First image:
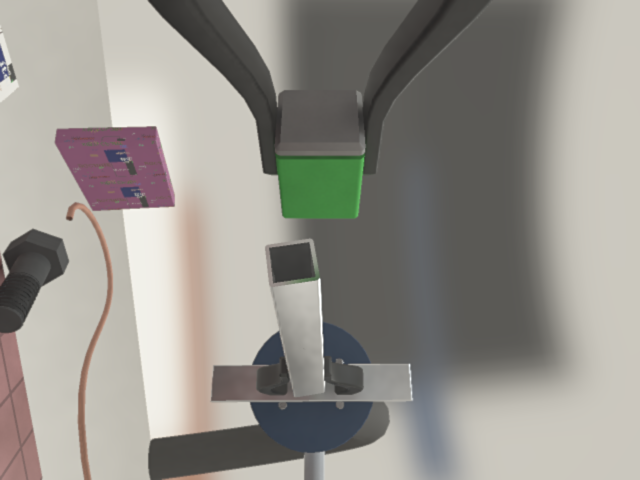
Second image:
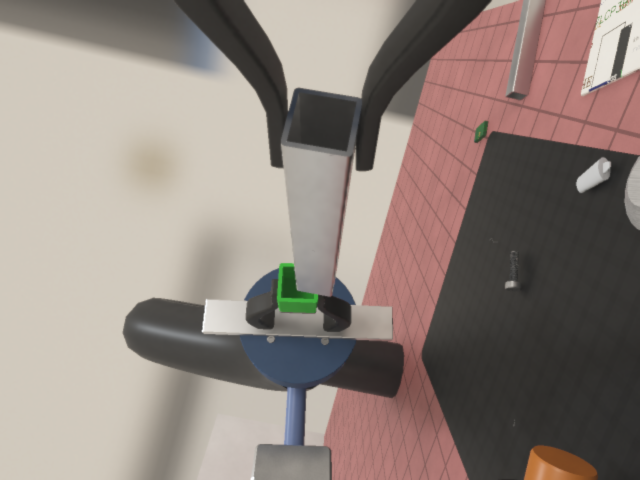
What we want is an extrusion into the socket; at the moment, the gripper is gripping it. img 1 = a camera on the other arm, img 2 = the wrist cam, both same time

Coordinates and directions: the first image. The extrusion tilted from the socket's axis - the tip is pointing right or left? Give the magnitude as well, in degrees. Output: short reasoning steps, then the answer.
Tip at [291, 262]
50 mm back along its center line: [300, 330]
If it were straight, that would be at [298, 330]
The difference has a component of 2.7 px right
At about 2.6 px/mm, that's 2.7 / 2.6 = 1.0 mm
Its rear end leans asin(1.0 / 50) = 1° that way, so its tip points left
Answer: left, 1°

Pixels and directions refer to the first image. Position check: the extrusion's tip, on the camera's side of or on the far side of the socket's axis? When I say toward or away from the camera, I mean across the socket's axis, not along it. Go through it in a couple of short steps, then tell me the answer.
The first image: tip at [291, 262], socket at [319, 189]
The second image: tip at [317, 276], socket at [298, 282]
Let g be the gap along the axis, d the offset away from the first image's camera, and s the offset to the right in the first image
s ≈ -8.7 mm
In the first image it looks 21.7 mm out along the axis: 0.64 g - 0.76 d - 0.04 s = 21.7
In the second image it looks 2.3 mm out along the axis: 0.29 g + 0.95 d + 0.12 s = 2.3
Solving: g = 27.6 mm, d = -4.9 mm
Answer: camera's side

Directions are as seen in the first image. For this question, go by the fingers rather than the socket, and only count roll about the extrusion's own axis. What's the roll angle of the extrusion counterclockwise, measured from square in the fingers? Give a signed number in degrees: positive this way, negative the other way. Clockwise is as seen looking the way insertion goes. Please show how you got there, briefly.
Across its tip, its midline runs from [266, 265] to [316, 258]
Square in the fingers, that would run from [266, 262] to [316, 261]
So it's rolled about 9° clockwise
Answer: -9

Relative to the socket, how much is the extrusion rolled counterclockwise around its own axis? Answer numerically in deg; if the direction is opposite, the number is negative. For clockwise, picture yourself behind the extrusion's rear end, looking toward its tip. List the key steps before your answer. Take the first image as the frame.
Across its tip, its midline runs from [266, 265] to [316, 258]
Matched to the socket, that would run from [266, 262] to [316, 261]
So it's rolled about 9° clockwise
Answer: -9

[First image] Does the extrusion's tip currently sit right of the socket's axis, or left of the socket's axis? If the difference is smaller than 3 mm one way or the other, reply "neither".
left

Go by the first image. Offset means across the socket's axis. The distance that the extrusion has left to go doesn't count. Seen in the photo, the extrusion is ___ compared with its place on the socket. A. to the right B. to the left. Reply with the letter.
B

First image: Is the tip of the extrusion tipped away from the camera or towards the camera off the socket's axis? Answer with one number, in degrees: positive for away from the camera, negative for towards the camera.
0
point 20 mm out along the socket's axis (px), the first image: [319, 233]
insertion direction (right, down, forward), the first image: [0.00, -0.56, -0.83]
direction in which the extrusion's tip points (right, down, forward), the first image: [-0.02, -0.56, -0.83]
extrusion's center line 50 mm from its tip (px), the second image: [318, 230]
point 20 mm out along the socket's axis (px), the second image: [297, 269]
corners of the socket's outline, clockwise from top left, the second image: [282, 266], [315, 267], [314, 299], [280, 297]
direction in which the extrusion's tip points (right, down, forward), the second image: [-0.01, 0.37, 0.93]
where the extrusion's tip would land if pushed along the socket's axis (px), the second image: [315, 294]
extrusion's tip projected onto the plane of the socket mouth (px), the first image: [286, 205]
